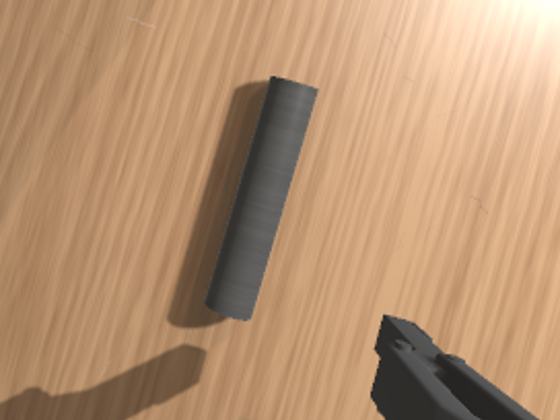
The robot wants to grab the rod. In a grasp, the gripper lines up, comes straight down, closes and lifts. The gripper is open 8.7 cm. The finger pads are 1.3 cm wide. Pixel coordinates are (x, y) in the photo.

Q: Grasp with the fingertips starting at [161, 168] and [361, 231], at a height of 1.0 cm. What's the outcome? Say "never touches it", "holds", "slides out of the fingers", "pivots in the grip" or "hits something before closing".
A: holds
